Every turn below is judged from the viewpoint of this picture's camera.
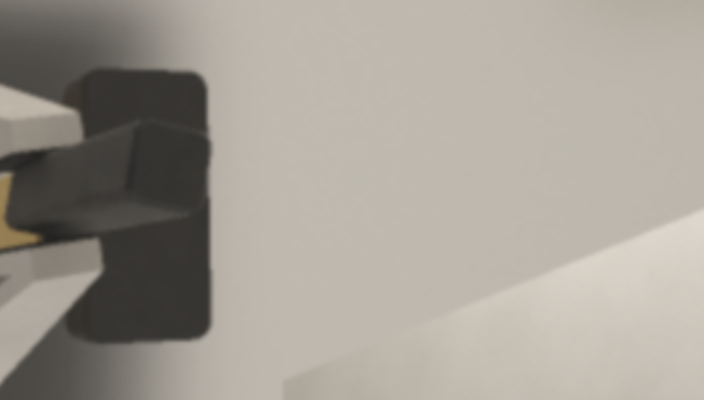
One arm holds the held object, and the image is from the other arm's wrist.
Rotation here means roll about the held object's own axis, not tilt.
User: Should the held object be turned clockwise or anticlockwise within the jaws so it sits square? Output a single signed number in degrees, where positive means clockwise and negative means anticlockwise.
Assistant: -19
